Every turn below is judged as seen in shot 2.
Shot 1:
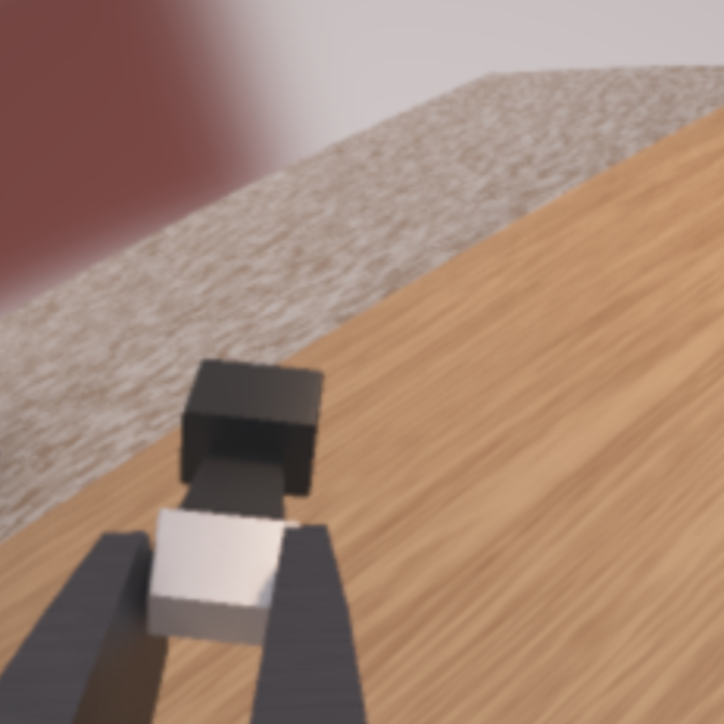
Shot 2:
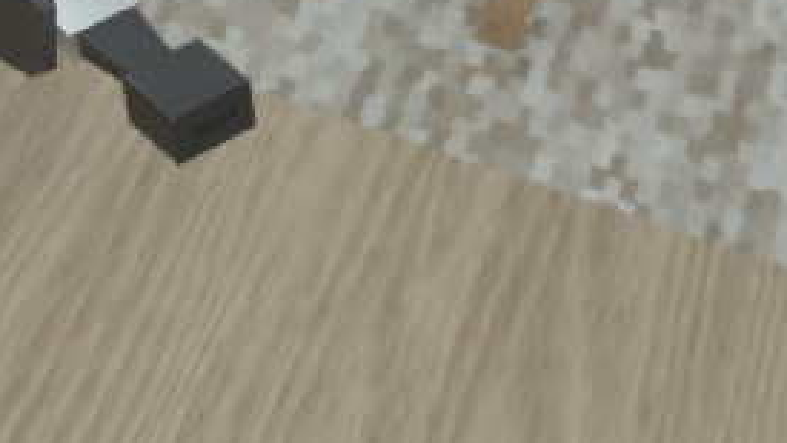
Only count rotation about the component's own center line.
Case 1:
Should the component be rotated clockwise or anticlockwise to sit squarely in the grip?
Clockwise
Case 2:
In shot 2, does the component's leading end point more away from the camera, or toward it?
Toward
